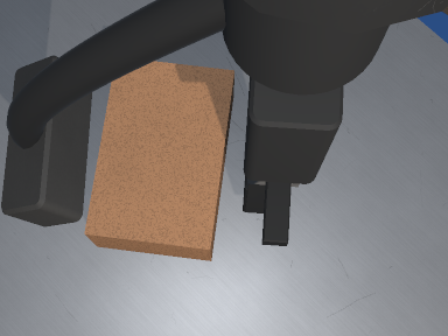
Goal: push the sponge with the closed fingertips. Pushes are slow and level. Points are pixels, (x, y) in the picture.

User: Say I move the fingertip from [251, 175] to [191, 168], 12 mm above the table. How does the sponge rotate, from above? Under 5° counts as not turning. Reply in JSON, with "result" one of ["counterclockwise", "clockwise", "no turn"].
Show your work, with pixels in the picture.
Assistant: In the picture, it goes mostly left.
The center of mass is at [164, 160].
The push's line passes through the center of mass.
Pushing left, through the center of mass, slides it with almost no turn.
Answer: {"result": "no turn"}
